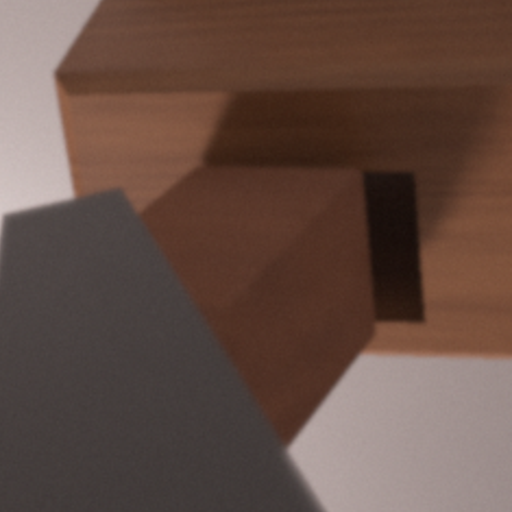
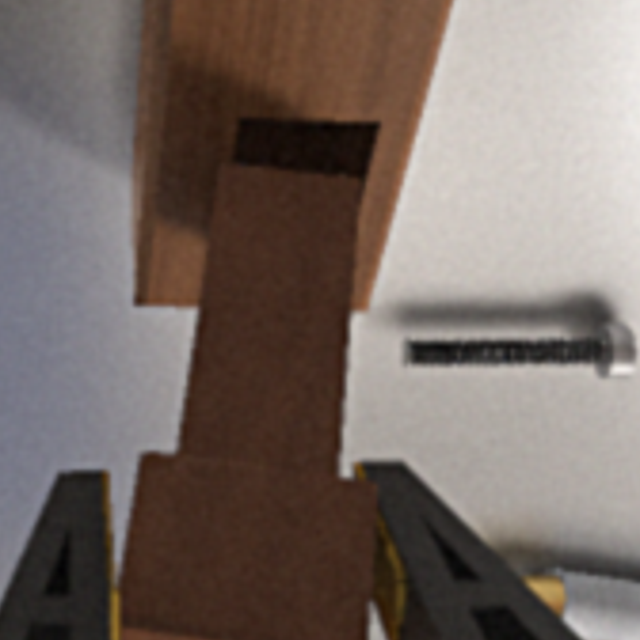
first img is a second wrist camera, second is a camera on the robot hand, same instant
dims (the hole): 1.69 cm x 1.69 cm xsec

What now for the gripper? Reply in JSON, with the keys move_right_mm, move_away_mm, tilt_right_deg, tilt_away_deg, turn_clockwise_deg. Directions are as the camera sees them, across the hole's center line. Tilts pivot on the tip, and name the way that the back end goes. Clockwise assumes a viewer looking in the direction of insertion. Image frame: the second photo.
{"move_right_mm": 2.6, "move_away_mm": -3.3, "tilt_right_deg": 11, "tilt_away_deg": -8, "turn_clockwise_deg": 2}

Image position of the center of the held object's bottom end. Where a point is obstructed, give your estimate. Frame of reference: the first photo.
(286,247)

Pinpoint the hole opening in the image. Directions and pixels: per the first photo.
(331,248)

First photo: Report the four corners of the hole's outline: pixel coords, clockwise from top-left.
(237,173), (414,171), (425,323), (254,319)

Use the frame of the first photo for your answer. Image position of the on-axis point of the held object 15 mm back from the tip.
(230,305)

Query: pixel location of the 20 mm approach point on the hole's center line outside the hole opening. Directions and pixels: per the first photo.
(301,361)

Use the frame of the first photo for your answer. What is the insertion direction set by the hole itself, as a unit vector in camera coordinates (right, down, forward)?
[0.32, -0.45, 0.83]

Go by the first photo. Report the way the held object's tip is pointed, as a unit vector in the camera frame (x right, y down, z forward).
[0.50, -0.30, 0.81]

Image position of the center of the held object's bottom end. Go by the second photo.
(283,211)

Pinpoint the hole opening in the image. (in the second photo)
(299,174)

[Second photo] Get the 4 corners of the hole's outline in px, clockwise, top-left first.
(239,117), (381,121), (355,226), (223,222)

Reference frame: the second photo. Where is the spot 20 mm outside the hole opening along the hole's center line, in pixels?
(318,290)

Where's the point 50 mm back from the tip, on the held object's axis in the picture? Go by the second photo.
(240,593)

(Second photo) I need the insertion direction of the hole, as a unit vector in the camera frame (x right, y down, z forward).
[0.00, -0.73, 0.68]

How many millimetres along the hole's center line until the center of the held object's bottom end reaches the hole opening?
2.7 mm

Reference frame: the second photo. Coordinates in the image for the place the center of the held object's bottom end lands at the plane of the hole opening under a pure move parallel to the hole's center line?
(281,197)

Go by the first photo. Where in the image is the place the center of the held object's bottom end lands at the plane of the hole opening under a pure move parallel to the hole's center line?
(291,233)

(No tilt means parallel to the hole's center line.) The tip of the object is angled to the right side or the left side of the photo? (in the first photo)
It is angled to the right side.
